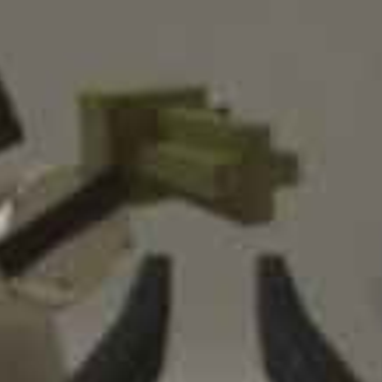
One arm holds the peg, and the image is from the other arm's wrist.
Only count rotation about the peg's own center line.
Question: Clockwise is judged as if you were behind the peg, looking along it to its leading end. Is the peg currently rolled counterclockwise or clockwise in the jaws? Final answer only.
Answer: Counterclockwise

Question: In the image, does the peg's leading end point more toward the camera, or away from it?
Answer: Toward

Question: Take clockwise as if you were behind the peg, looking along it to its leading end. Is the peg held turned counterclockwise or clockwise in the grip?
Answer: Counterclockwise

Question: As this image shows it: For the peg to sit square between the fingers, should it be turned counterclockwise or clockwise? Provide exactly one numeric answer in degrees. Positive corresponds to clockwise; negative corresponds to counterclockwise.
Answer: -16
